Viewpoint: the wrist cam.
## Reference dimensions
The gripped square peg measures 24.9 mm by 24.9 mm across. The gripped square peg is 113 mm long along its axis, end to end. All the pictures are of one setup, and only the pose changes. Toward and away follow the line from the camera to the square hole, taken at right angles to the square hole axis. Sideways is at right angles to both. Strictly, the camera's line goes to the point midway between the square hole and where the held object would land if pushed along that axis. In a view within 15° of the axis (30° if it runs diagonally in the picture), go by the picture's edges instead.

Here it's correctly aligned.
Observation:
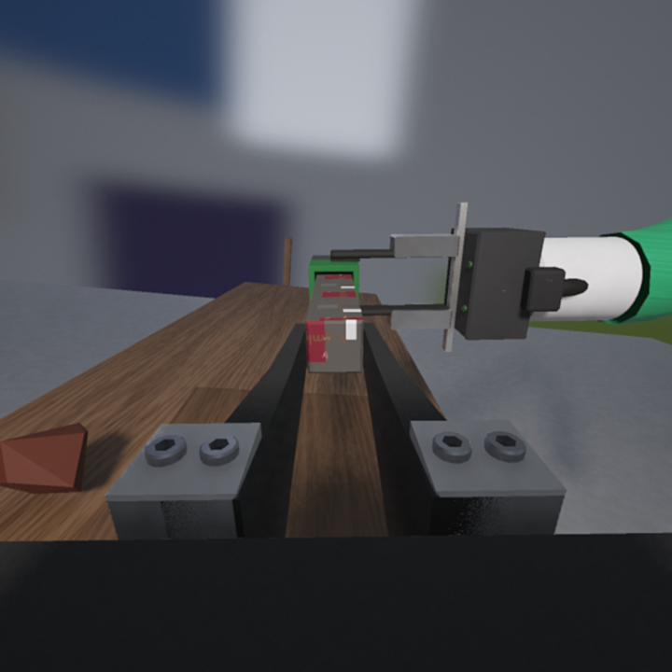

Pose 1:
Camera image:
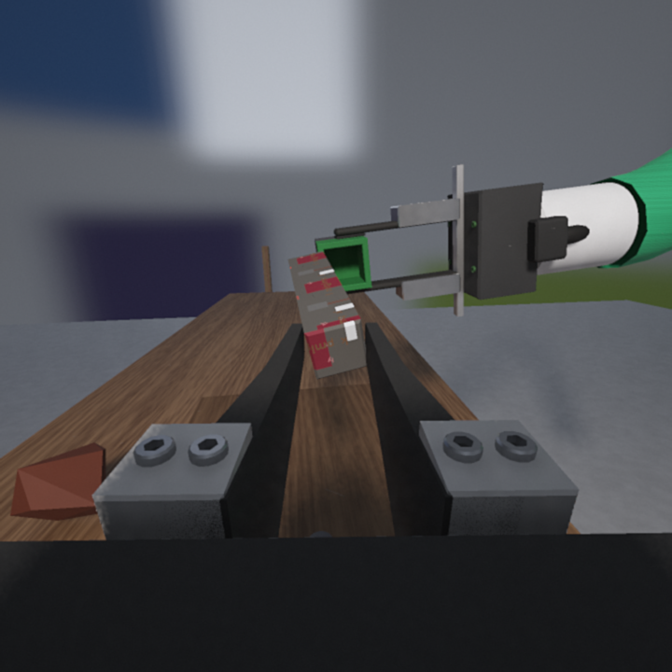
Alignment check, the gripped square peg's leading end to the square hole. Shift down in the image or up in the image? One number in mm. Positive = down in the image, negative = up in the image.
-2.0

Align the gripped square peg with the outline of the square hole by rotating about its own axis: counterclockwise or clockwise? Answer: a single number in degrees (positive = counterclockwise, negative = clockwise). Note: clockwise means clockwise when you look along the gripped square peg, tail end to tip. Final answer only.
-5

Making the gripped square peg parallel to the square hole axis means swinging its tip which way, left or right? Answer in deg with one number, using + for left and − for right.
-5

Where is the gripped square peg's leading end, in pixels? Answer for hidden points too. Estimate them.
(308, 271)

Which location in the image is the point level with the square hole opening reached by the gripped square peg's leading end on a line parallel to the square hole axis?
(308, 269)

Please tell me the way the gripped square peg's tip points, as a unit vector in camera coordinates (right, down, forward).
[-0.18, -0.47, 0.86]

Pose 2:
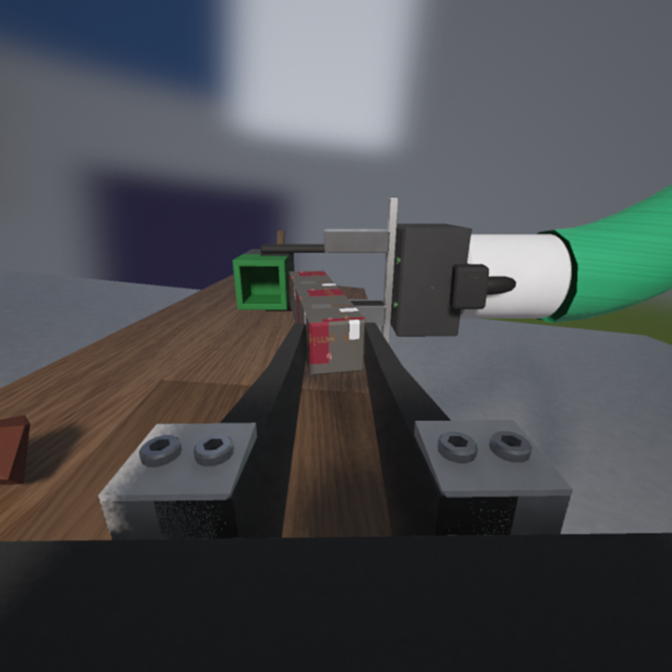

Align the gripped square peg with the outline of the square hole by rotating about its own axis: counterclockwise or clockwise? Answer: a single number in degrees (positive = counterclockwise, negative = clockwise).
0

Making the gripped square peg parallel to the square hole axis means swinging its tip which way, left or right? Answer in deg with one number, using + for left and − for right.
-10

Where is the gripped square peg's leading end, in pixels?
(306, 287)

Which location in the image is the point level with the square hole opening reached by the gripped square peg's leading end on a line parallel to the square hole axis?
(306, 286)

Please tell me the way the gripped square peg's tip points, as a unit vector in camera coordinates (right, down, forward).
[-0.20, -0.36, 0.91]

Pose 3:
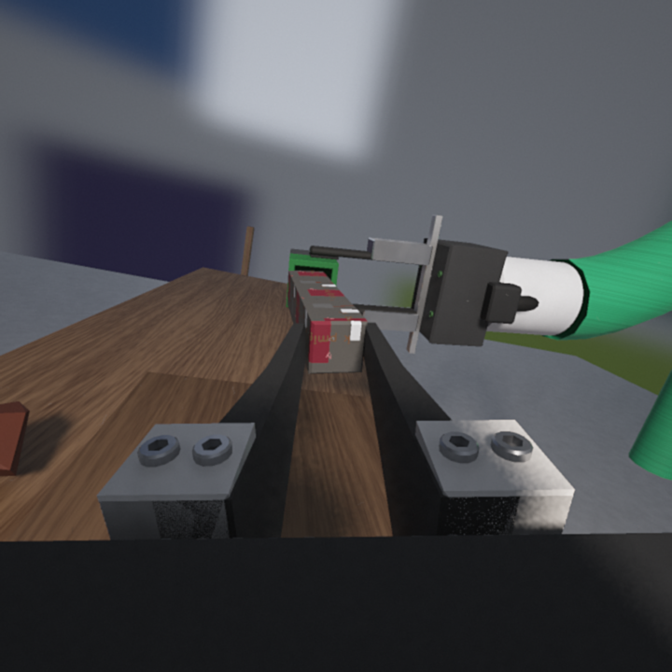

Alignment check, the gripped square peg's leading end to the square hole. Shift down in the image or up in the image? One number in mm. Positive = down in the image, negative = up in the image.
1.2

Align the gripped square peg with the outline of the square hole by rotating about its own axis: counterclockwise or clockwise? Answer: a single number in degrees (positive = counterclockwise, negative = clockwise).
-2

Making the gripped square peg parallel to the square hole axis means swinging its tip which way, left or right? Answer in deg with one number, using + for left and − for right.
-6

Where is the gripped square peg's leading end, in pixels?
(304, 287)

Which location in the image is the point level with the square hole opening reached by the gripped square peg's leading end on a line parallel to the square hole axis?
(304, 284)

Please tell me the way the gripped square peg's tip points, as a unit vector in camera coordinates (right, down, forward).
[-0.21, -0.36, 0.91]

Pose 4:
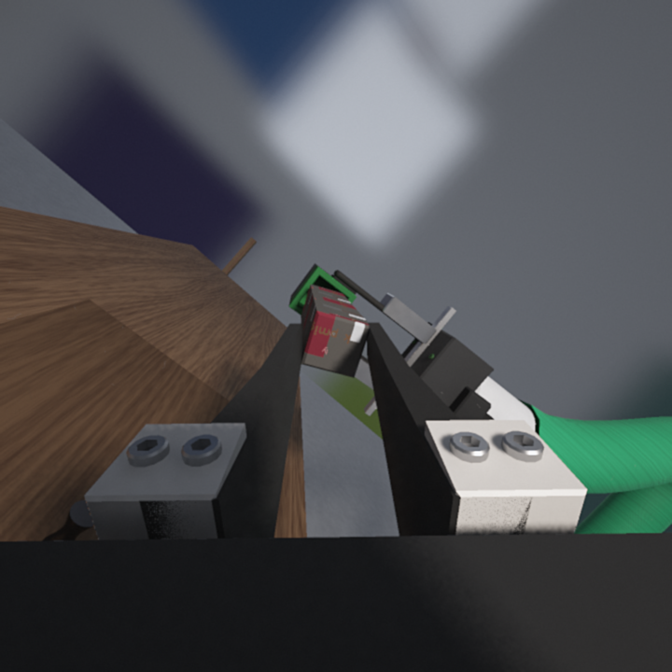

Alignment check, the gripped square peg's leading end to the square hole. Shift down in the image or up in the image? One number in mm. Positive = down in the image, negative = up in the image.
-1.6

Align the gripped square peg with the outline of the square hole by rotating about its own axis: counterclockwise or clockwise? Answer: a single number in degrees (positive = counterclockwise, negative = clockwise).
-20

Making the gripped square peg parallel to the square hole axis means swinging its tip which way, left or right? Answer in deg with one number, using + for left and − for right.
0

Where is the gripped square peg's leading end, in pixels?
(321, 304)

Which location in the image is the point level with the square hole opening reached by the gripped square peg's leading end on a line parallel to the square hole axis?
(321, 303)

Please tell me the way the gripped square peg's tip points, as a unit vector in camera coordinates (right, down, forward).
[-0.10, -0.24, 0.96]

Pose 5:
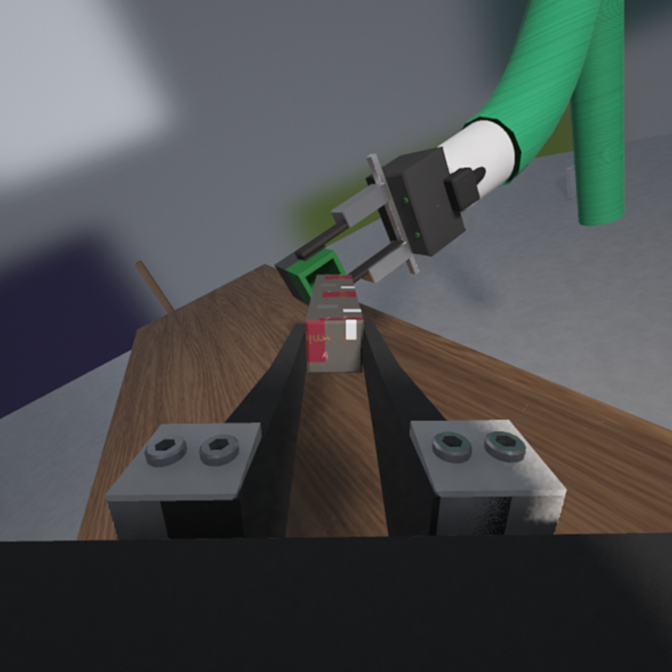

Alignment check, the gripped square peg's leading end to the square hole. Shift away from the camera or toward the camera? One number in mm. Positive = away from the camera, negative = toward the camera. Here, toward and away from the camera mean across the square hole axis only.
8.6

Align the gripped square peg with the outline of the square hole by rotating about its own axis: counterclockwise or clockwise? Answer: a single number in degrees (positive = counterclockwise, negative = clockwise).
28

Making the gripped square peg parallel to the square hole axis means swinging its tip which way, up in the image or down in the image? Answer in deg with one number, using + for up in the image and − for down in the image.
-11

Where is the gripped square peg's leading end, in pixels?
(334, 291)

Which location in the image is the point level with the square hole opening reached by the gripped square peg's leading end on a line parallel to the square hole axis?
(316, 283)

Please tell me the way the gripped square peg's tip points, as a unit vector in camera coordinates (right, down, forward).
[-0.01, -0.34, 0.94]

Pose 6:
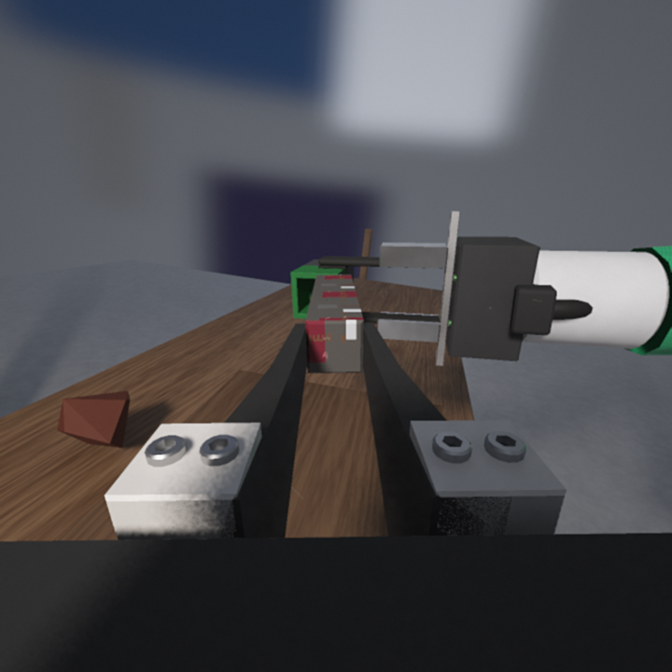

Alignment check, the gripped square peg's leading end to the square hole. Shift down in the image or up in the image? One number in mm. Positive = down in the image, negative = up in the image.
7.1

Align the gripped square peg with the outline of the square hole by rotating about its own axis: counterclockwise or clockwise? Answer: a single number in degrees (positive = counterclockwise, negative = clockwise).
0

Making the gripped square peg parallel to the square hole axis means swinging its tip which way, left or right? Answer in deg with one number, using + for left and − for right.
-14

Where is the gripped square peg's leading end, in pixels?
(334, 291)

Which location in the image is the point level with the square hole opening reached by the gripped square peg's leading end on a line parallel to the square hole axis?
(335, 289)

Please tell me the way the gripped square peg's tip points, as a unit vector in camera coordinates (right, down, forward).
[-0.01, -0.34, 0.94]
